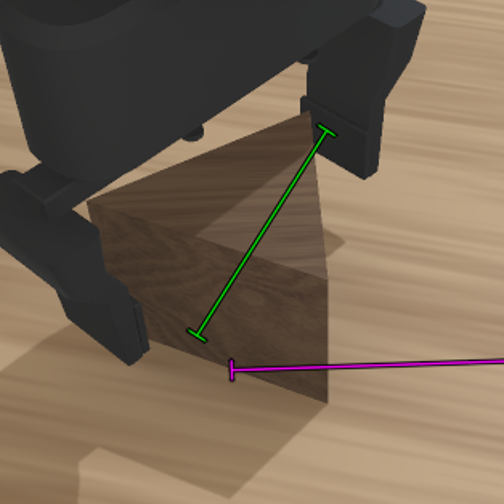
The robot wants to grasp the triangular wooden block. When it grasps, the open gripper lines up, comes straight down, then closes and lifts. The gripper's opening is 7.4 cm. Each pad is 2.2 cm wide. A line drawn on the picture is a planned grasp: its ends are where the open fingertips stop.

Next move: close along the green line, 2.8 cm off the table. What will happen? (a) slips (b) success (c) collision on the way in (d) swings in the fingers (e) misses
b
